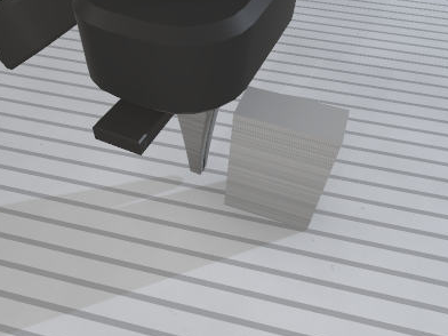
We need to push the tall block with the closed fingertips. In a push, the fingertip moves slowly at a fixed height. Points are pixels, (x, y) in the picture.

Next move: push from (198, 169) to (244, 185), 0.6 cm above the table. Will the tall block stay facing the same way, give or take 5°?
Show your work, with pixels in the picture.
In the picture, it goes mostly right.
The center of mass is at (279, 163). Projected to the push's height, it's at (271, 196).
The push's line passes through the center of mass.
Pushing right, through the center of mass, slides it with almost no turn.
Answer: Yes.
